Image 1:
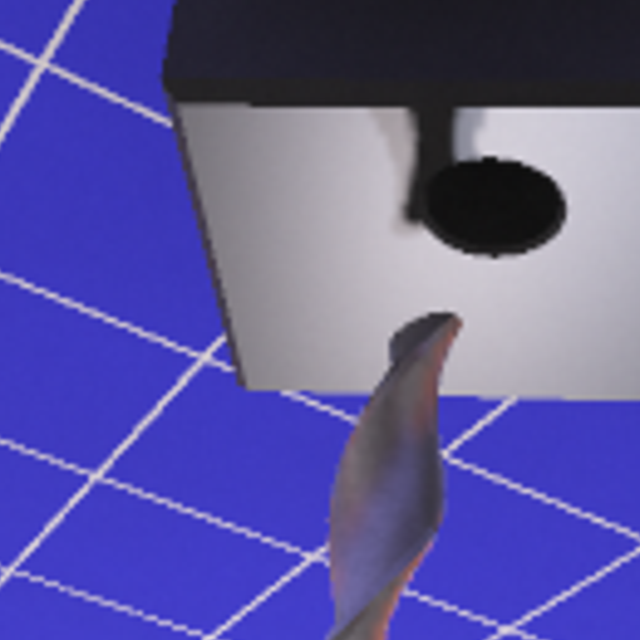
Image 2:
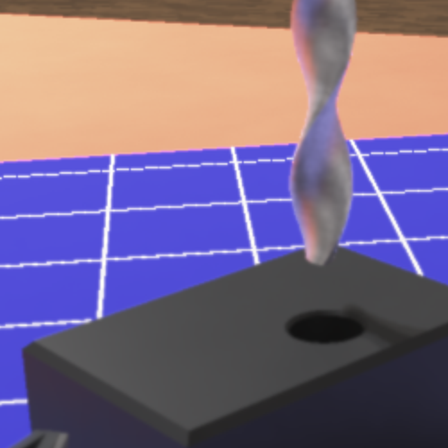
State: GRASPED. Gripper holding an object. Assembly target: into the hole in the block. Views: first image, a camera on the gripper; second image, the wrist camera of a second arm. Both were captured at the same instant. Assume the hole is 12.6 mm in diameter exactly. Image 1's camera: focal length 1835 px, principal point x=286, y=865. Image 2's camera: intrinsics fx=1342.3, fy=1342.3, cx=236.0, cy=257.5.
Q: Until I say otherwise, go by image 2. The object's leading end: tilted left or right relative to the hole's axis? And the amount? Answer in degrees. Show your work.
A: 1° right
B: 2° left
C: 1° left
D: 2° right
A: Leading end at x=320, y=256
30 mm back along its center line: x=322, y=83
If it were straight, that would be at x=315, y=86
The difference has a component of 7.3 px right
At about 6.05 px/mm, that's 7.3 / 6.05 = 1.2 mm
Its tail end leans asin(1.2 / 30) = 2° that way, so its leading end points left
So: B
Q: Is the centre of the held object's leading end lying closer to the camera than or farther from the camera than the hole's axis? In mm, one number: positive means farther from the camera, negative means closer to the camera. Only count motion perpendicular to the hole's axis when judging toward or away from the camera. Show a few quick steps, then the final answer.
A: Image 2: leading end at x=320, y=256, hole at x=325, y=326
Image 1: leading end at x=424, y=336, hole at x=492, y=209
Let g be the gap along the axis, d the offset away from image 2's camera, and s the offset to the right in image 2
s ≈ -0.7 mm
In image 2 it looks 12.0 mm out along the axis: 0.91 g + 0.41 d = 12.0
In image 1 it looks -5.3 mm across the axis (right is positive): -0.6 d - 0.8 s = -5.3
Solving: g = 8.8 mm, d = 9.8 mm
So: +9.8
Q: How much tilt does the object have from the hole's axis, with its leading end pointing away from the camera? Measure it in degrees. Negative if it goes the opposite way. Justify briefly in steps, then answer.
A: Leading end at x=320, y=256
30 mm back along its center line: x=322, y=83
If it were straight, that would be at x=315, y=86
The difference has a component of 4.3 px farther from the camera
At about 1.46 px/mm, that's 4.3 / 1.46 = 2.9 mm
Its tail end leans asin(2.9 / 30) = 6° that way, so its leading end points closer to the camera
So: -6
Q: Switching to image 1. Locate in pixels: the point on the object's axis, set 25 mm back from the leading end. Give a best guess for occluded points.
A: x=374, y=565
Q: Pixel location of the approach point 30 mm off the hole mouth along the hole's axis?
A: x=464, y=484
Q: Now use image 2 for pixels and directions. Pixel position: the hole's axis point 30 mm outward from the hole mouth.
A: x=321, y=155
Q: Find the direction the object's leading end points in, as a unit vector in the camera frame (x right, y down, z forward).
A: [0.00, 0.96, 0.27]
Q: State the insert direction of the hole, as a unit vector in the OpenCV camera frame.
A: [0.05, 0.93, 0.36]
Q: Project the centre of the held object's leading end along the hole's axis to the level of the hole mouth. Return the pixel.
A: x=321, y=303
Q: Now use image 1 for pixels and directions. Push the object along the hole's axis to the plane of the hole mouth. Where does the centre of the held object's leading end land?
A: x=432, y=261
